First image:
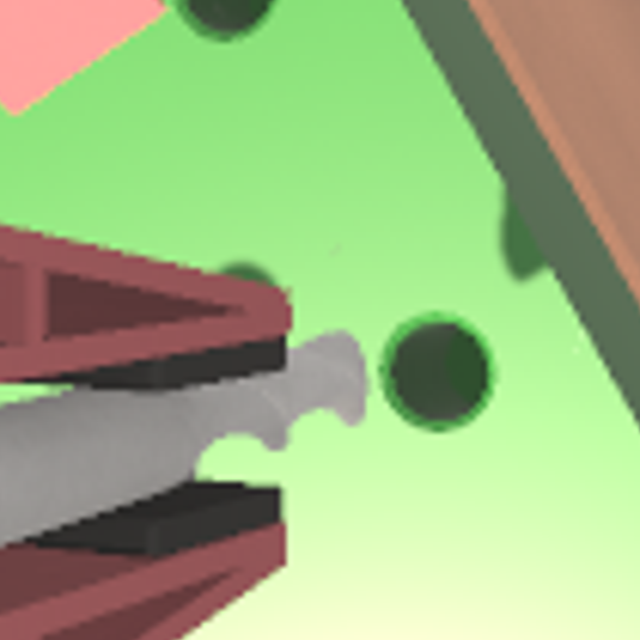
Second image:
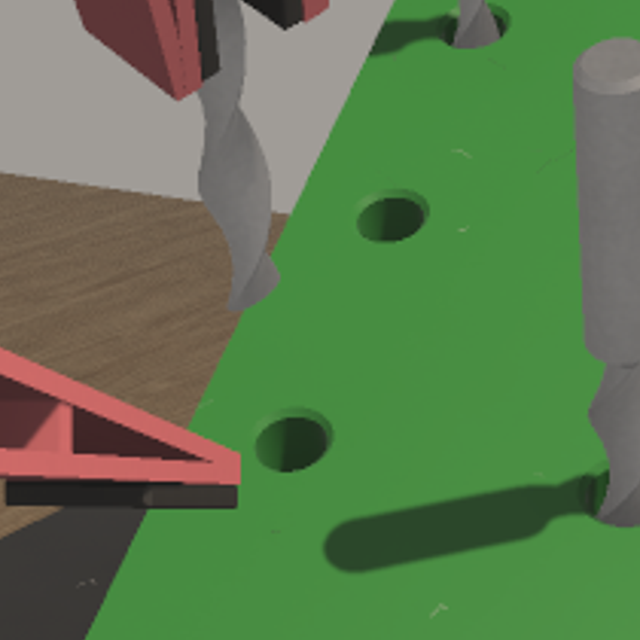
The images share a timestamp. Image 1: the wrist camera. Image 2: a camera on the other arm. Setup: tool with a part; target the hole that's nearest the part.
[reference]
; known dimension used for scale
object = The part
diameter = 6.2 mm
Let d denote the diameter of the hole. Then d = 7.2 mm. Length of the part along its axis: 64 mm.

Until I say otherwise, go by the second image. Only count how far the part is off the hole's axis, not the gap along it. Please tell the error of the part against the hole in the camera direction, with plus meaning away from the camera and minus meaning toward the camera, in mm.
-1 mm

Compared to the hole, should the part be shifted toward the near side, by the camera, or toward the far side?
Toward the far side, 1 mm.

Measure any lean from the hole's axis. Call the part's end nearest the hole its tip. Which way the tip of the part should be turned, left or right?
It should be turned to the right.

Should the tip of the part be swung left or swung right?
It should be swung right.
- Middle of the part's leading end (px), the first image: (346, 377)
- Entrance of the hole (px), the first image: (437, 372)
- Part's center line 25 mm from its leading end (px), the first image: (215, 414)
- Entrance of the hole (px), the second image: (289, 439)
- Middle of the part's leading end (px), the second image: (253, 291)
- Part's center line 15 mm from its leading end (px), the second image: (228, 158)
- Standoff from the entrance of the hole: 2.1 cm
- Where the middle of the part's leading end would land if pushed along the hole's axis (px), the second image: (288, 444)
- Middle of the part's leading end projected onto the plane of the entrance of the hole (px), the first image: (431, 364)

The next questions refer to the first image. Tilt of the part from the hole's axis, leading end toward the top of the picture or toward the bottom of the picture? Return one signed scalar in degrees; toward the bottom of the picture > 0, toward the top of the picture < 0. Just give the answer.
-2.0

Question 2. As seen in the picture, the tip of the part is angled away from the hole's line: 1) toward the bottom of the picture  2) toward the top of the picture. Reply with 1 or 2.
2
